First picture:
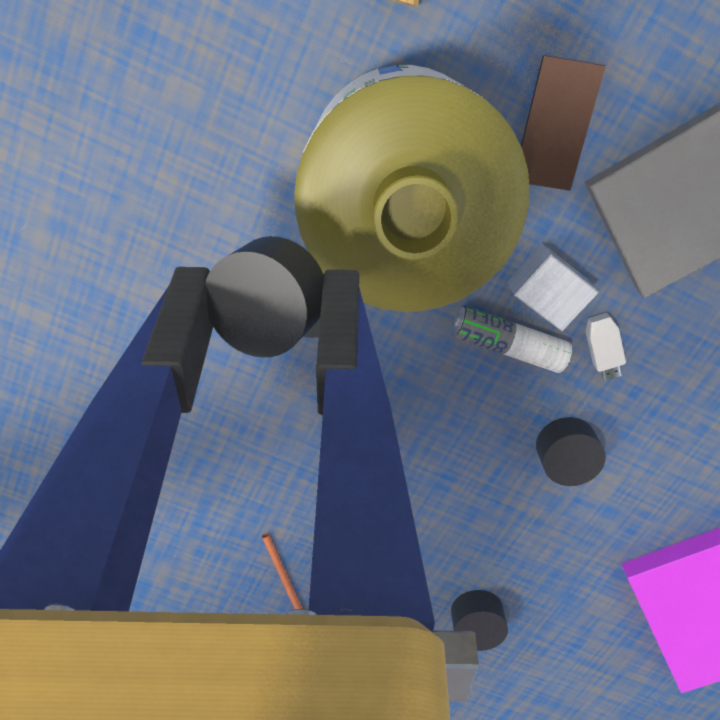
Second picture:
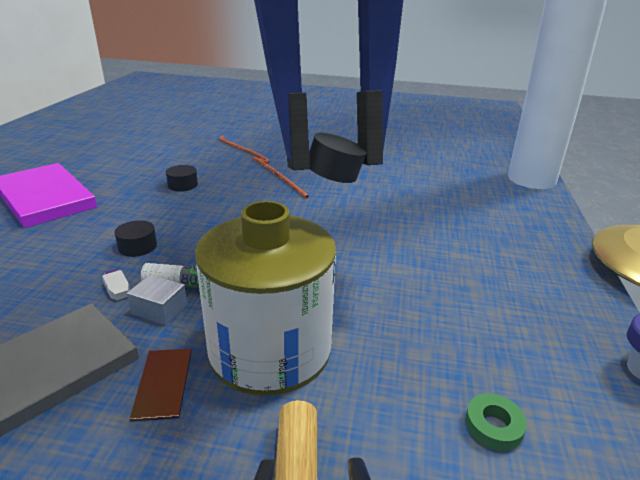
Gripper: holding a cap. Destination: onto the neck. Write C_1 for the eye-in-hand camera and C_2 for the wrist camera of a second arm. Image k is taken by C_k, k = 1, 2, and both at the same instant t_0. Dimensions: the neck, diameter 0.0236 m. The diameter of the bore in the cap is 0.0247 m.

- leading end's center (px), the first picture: [278, 287]
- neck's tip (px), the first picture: [416, 219]
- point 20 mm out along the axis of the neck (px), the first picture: [421, 239]
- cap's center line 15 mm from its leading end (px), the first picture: [255, 305]
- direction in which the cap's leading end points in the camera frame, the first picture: [0.29, -0.41, 0.87]
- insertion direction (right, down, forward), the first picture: [0.01, -0.43, 0.90]
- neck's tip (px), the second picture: [265, 211]
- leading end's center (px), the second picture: [331, 171]
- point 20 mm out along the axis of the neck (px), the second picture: [263, 173]
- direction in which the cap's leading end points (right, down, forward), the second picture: [-0.31, 0.85, 0.42]
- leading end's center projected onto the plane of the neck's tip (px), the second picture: [330, 191]
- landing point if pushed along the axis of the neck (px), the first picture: [283, 273]
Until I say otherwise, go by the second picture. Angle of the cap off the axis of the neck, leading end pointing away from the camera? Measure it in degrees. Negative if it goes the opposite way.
-3
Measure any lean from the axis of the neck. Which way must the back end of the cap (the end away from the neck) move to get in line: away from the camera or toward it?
Toward it
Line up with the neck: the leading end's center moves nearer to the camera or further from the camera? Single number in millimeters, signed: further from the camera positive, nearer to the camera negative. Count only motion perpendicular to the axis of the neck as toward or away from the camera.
-23.2
